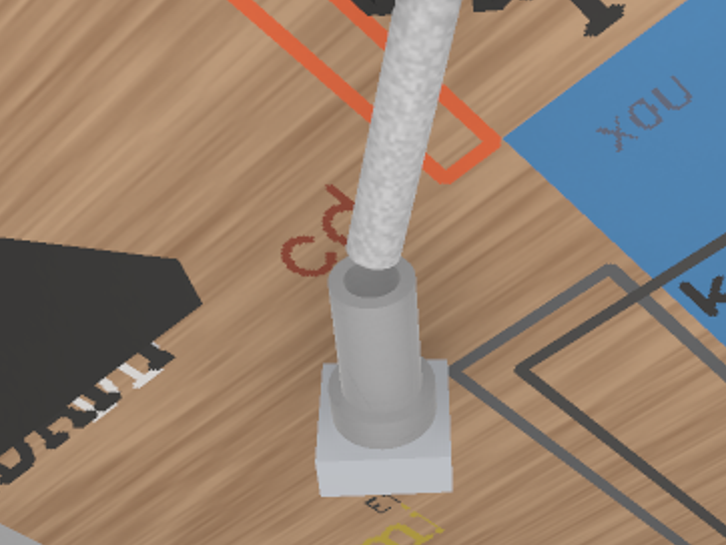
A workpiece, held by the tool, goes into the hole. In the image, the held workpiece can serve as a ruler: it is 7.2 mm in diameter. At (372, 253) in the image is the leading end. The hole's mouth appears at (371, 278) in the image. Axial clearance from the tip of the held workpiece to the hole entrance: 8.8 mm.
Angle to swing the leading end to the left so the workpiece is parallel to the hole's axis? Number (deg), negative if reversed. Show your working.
Leading end at (372, 253)
30 mm back along its center line: (416, 52)
If it were straight, that would be at (353, 49)
The difference has a component of 62.6 px to the right
At about 8.88 px/mm, that's 62.6 / 8.88 = 7.0 mm
Its rear end leans asin(7.0 / 30) = 13° that way, so its leading end points to the left
So: -13

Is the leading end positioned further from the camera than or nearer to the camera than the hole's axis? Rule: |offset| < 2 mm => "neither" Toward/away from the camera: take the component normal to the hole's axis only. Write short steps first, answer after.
Leading end at (372, 253), hole at (371, 278)
Gap along the axis ≈ 8.8 mm
Pushed straight in, it lands at (377, 303)
Its miss has a component of 25.2 px nearer to the camera
Scale that way ≈ 4.89 px/mm
Offset = 25.2 / 4.89 = 5.2 mm
So: Nearer

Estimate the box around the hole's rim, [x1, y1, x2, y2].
[343, 260, 399, 297]

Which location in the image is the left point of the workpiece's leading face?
(345, 251)

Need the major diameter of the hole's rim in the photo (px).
57

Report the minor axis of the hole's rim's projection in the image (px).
37

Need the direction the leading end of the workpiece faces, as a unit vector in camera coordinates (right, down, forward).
[-0.20, 0.76, 0.62]

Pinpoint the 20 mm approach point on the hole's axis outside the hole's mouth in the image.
(360, 160)

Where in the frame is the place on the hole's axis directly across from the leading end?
(366, 229)

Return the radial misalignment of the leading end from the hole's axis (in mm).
5.2

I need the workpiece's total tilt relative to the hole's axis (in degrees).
14
